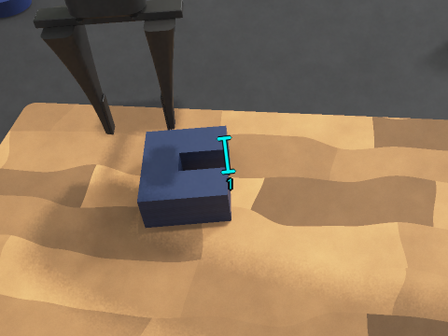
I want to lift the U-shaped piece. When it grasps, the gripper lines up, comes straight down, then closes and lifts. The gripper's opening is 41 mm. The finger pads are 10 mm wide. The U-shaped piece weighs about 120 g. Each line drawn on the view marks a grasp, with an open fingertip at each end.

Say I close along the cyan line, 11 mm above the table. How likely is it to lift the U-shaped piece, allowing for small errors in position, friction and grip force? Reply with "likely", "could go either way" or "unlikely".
likely
